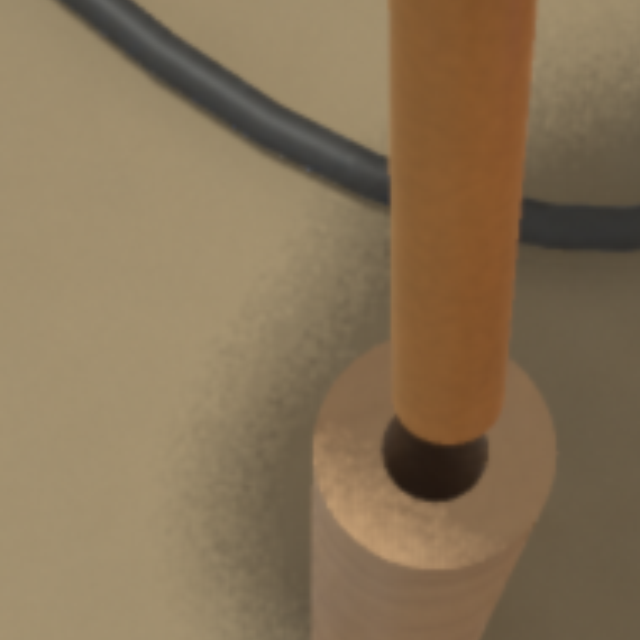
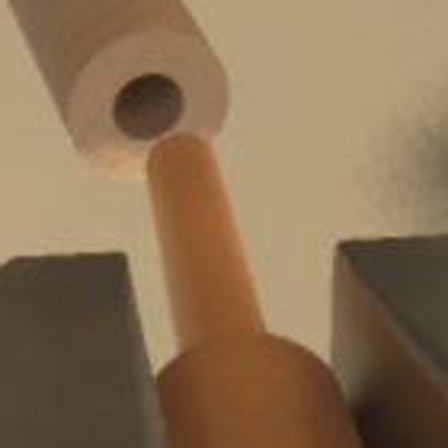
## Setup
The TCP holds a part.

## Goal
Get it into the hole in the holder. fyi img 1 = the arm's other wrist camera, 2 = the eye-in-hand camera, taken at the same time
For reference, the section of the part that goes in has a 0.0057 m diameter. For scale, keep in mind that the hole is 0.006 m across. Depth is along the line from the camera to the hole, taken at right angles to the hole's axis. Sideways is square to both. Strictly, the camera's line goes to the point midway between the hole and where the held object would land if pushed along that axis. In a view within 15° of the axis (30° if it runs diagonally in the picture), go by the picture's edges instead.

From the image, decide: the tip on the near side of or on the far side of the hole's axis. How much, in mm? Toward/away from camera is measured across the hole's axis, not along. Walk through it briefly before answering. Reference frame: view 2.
View 2: tip at (181, 168), hole at (148, 107)
View 1: tip at (448, 395), hole at (435, 450)
Let g be the gap along the axis, d the offset away from view 2's camera, and s the offset to the right in view 2
s ≈ 0.0 mm
In view 2 it looks 5.3 mm out along the axis: 0.52 g + 0.86 d = 5.3
In view 1 it looks 2.8 mm out along the axis: 0.27 g - 0.96 d + 0.06 s = 2.8
Solving: g = 10.2 mm, d = 0.0 mm
Final answer: 0.0 mm
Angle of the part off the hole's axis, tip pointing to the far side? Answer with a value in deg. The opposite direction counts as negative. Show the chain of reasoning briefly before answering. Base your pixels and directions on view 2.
If it were straight, the part would be seen about 33° from end-on
It's seen about 19° from end-on
Its tail end leans 33 - 19 = 14° to the near side, so its tip points to the far side
Final answer: 14
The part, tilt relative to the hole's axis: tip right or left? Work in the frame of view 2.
Right
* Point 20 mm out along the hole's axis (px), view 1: (461, 335)
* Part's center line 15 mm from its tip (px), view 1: (455, 213)
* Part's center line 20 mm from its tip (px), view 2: (203, 262)
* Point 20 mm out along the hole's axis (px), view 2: (215, 232)
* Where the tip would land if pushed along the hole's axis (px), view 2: (148, 106)
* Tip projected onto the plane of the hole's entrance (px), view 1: (435, 449)
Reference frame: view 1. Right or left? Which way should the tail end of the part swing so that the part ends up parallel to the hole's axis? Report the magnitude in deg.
6° right
